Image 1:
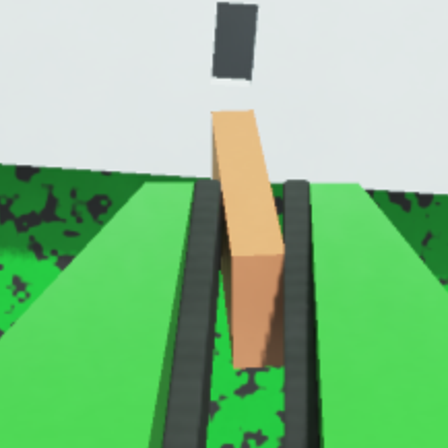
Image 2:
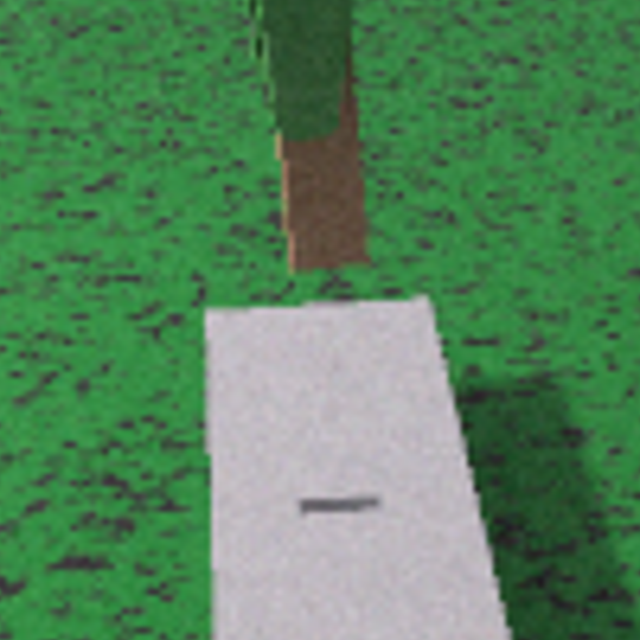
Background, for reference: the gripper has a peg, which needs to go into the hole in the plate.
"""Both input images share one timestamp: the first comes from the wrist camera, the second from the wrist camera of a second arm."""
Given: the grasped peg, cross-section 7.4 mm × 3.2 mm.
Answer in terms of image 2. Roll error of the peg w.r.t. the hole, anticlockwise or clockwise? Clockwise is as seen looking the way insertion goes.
Anticlockwise
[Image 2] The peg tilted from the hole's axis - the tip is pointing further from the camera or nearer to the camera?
Nearer
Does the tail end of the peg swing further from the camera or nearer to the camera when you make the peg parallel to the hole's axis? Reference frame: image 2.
Nearer
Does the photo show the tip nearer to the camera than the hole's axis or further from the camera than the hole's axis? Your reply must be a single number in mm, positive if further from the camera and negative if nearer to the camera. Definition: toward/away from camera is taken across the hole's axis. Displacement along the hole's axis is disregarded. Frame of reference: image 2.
0
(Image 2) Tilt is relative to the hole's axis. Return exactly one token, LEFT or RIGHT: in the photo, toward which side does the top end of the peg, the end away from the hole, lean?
LEFT
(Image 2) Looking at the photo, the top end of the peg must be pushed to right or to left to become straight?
right
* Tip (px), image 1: (232, 156)
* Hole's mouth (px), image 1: (234, 44)
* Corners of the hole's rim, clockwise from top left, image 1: (217, 1), (258, 4), (251, 87), (210, 84)
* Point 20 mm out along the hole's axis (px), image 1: (233, 131)
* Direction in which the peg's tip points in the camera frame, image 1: [-0.10, -0.27, 0.96]
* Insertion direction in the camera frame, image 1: [-0.03, -0.30, 0.95]
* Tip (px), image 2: (329, 264)
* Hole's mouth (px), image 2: (339, 504)
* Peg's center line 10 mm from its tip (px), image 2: (320, 161)
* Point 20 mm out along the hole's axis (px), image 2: (330, 309)
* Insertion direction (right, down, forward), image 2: [0.06, 0.93, 0.35]
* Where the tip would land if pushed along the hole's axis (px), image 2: (340, 504)
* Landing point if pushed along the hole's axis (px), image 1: (234, 46)
